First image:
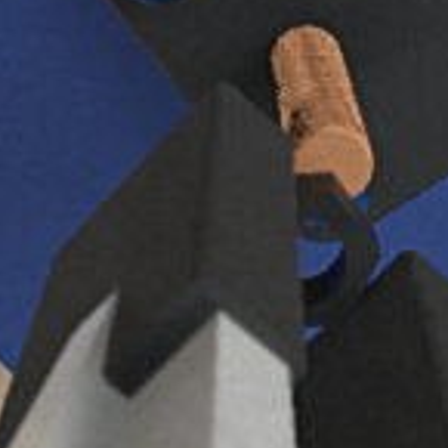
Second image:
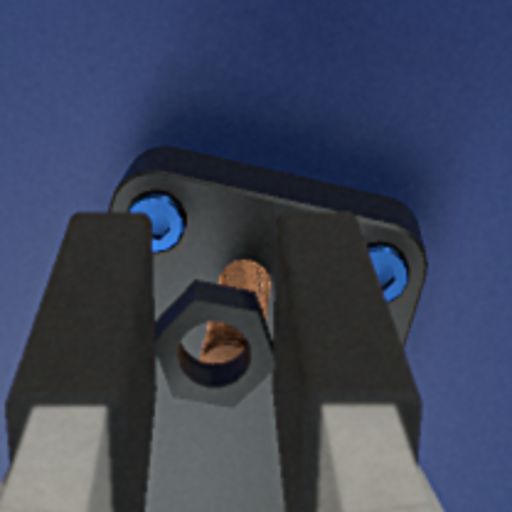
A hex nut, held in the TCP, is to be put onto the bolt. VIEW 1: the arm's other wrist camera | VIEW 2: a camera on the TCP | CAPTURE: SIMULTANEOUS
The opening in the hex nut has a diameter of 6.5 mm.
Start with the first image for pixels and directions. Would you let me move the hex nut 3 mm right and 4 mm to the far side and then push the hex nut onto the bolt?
Not yet. That move goes the wrong way. Swing the hex nut's back end 2° right and 5° to the far side, pivoting on its leading end. Shift the hex nut 3 mm right and 4 mm to the near side. Then guide it straight on.
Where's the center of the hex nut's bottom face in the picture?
(298, 236)
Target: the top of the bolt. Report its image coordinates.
(332, 167)
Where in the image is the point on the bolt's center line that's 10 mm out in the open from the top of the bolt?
(346, 228)
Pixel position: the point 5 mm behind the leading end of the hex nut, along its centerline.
(299, 263)
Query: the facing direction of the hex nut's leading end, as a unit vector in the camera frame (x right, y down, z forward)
[-0.03, -0.42, 0.91]
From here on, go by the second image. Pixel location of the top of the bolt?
(228, 371)
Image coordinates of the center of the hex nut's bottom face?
(214, 331)
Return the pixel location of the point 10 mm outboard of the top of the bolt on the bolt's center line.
(219, 420)
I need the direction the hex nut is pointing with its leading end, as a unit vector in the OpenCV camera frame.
[-0.03, -0.42, 0.91]
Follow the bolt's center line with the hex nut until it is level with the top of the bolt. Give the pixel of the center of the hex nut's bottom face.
(216, 323)
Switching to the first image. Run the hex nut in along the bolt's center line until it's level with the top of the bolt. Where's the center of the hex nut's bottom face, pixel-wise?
(296, 224)
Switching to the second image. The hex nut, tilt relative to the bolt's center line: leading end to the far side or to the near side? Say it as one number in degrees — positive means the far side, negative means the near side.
0
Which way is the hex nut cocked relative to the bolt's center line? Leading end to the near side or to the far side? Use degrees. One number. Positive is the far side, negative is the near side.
0
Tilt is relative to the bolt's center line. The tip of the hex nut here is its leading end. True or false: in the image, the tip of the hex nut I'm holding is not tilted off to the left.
False
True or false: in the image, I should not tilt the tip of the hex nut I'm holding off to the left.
True
